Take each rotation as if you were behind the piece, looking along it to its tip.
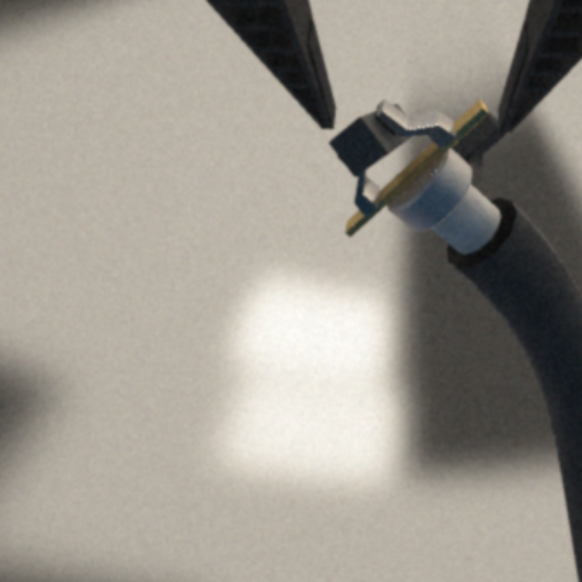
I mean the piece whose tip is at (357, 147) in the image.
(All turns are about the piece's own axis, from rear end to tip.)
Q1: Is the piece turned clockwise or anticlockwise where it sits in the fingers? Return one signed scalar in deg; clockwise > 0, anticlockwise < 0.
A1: -6
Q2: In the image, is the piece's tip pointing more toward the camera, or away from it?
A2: toward
